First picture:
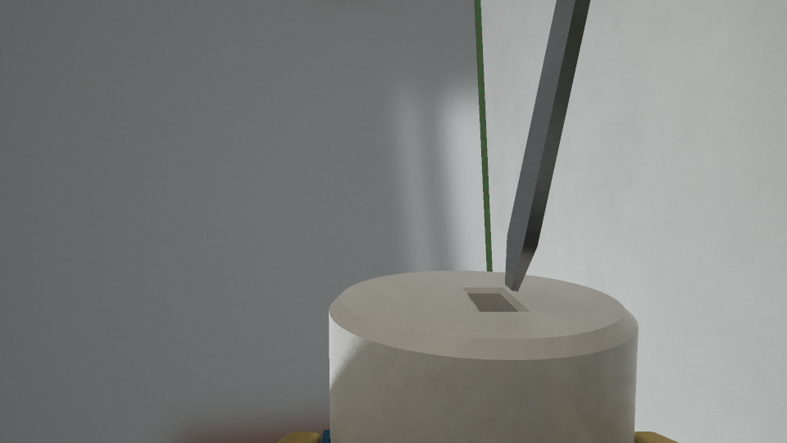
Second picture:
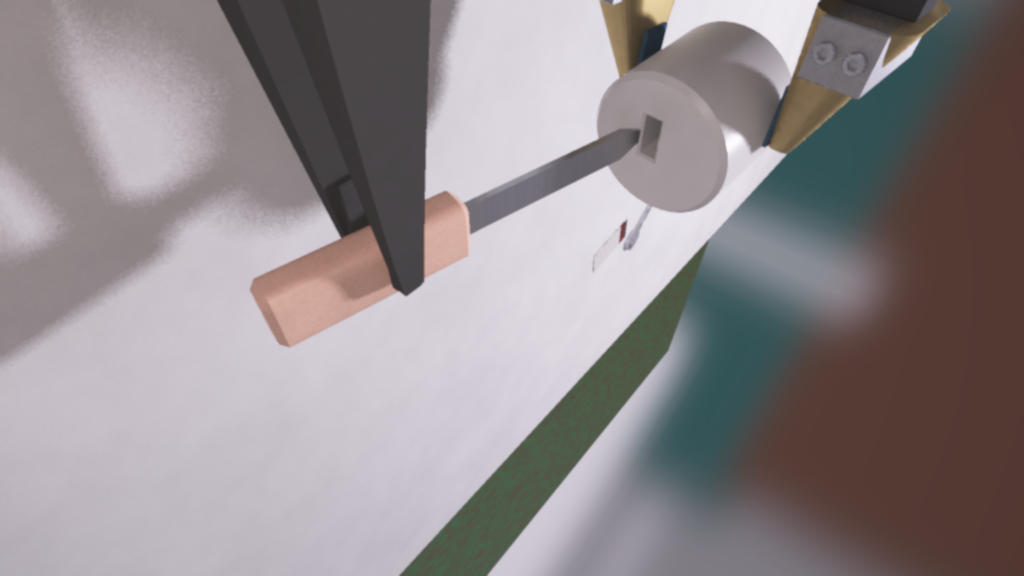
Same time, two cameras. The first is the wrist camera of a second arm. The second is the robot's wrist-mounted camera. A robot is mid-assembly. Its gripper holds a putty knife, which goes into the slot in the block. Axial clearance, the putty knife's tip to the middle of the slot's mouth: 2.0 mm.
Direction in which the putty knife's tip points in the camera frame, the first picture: [-0.18, 0.98, 0.08]
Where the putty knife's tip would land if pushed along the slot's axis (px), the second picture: (642, 132)
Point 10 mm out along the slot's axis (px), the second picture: (630, 152)
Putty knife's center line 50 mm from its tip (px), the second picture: (514, 195)
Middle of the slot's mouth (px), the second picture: (649, 138)
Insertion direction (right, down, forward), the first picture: [0.00, 1.00, 0.07]
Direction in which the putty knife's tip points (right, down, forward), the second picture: [0.81, -0.45, 0.38]
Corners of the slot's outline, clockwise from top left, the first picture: (467, 288), (499, 288), (523, 310), (483, 310)
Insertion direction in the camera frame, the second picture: [0.69, -0.56, 0.46]

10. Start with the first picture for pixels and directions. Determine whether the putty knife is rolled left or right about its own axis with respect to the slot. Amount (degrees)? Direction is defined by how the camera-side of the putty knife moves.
Left, 1°
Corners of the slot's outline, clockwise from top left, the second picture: (644, 115), (660, 123), (653, 161), (638, 153)
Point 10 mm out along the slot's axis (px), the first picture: (493, 239)
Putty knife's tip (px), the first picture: (511, 287)
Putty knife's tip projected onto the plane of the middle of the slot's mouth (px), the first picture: (510, 299)
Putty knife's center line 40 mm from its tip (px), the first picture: (562, 45)
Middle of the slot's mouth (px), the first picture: (492, 298)
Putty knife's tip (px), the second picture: (638, 135)
